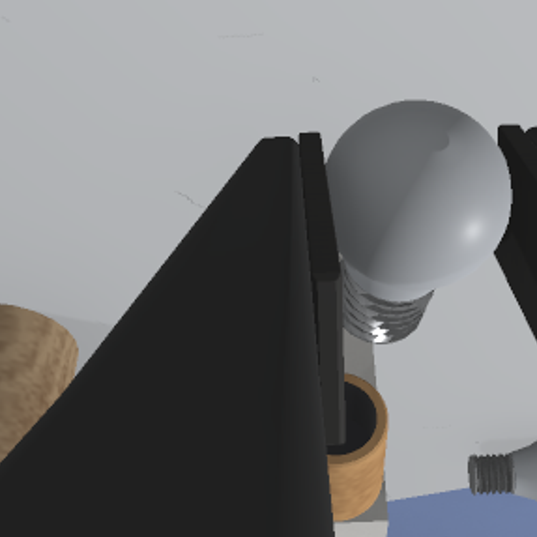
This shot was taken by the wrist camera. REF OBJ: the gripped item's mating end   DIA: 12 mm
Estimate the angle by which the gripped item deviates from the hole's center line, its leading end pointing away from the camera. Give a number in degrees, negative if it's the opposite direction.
6
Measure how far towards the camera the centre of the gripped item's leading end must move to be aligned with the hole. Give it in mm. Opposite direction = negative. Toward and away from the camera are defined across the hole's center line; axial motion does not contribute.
-2
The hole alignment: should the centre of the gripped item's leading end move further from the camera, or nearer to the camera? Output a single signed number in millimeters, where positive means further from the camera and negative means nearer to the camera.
2
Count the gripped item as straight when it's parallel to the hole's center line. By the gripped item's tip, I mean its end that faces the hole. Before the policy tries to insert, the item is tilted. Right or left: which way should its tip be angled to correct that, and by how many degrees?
Right, 7 degrees
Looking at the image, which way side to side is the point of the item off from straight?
Left
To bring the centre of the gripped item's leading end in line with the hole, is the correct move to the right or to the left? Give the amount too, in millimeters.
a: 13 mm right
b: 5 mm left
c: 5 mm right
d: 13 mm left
b
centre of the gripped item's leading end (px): x=377, y=304
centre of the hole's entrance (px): x=335, y=417
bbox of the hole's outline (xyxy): [294, 380, 377, 455]
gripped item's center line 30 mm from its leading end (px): x=424, y=168
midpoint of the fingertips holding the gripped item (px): x=408, y=193
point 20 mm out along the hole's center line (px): x=337, y=349
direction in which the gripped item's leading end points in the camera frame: [-0.11, 0.55, 0.83]
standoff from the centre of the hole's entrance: 35 mm
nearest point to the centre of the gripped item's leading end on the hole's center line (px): x=338, y=287
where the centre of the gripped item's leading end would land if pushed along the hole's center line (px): x=368, y=432
